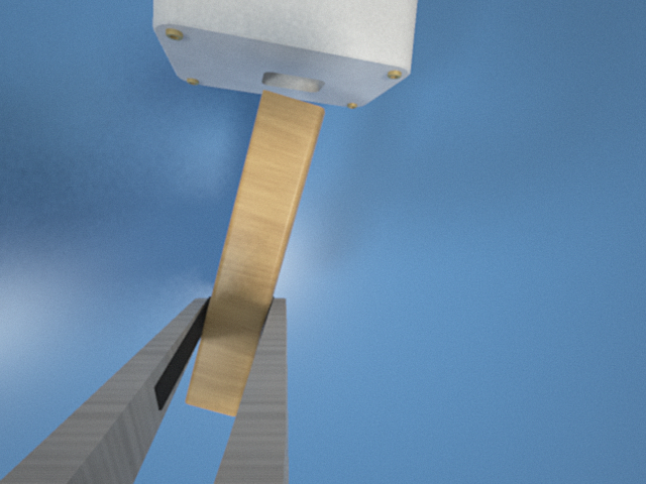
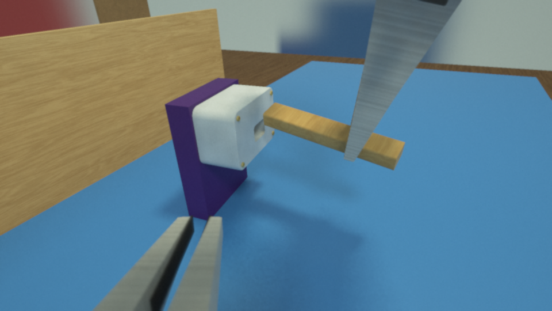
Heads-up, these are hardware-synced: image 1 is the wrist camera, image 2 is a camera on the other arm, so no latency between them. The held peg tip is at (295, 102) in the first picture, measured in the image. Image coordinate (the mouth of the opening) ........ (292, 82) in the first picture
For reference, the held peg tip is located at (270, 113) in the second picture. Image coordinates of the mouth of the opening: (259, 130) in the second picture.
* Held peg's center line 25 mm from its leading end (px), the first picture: (274, 179)
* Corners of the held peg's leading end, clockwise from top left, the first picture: (261, 88), (324, 107), (324, 115), (269, 98)
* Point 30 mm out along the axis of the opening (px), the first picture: (287, 166)
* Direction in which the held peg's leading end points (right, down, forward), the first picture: [0.28, -0.95, -0.16]
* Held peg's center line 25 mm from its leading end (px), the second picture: (295, 122)
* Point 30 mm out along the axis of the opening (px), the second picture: (291, 134)
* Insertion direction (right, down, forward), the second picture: [-0.93, -0.15, 0.35]
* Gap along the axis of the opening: 11 mm
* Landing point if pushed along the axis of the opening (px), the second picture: (257, 112)
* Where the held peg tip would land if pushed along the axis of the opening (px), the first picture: (297, 65)
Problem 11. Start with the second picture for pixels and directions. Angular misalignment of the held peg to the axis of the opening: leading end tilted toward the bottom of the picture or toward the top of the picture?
Up
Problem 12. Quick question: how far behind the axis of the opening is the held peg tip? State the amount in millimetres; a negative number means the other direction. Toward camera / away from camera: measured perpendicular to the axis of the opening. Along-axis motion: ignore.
-8
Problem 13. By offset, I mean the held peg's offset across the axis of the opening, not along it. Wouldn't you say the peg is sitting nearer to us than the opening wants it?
Yes
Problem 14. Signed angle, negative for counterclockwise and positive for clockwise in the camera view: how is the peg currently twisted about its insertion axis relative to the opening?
-14°
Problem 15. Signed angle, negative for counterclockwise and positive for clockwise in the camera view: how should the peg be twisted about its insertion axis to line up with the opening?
14°
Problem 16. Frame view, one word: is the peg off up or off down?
up
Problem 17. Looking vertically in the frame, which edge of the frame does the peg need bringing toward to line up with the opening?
The bottom edge
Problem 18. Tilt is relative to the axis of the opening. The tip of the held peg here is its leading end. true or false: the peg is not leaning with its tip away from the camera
false
